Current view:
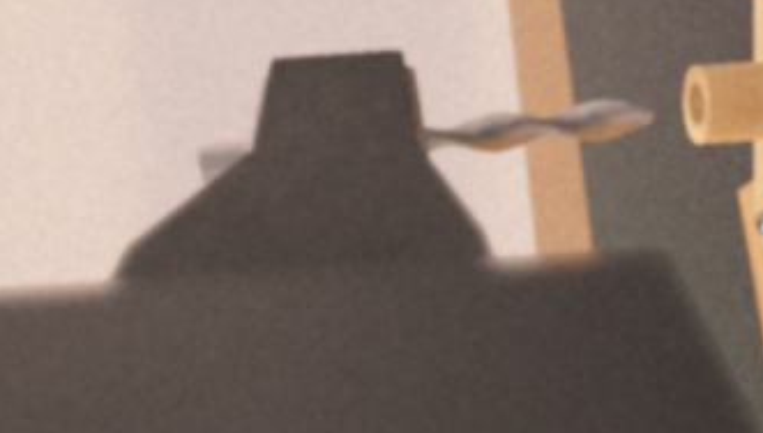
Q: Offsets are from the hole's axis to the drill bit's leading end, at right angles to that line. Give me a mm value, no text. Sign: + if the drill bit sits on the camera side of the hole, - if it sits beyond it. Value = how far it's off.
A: 3
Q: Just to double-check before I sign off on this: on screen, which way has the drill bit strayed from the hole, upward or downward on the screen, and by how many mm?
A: Downward, 1 mm
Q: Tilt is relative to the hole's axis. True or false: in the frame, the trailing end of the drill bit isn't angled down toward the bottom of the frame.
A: False
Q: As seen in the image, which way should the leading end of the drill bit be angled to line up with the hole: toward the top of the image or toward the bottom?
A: bottom
